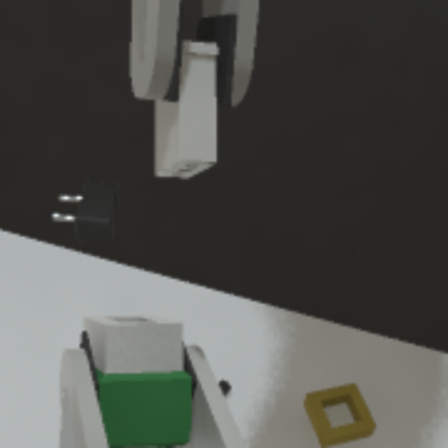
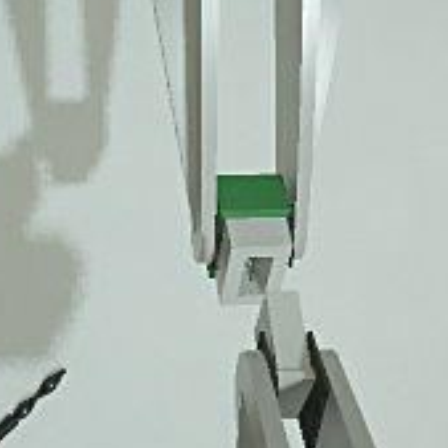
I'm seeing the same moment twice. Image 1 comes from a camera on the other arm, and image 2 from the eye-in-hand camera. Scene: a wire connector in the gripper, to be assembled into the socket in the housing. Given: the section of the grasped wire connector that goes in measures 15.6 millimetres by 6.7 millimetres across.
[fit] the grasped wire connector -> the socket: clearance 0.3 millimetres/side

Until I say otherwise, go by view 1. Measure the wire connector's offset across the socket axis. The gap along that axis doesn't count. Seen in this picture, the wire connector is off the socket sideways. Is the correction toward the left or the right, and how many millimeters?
Toward the left, 11 mm
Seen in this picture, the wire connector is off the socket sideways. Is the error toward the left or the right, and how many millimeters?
Toward the right, 11 mm
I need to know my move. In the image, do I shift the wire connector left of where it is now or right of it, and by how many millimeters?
Left of it, 11 mm
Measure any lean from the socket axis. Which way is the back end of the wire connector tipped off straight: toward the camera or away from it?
The back end is tipped away from the camera.
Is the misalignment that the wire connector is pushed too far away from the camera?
No
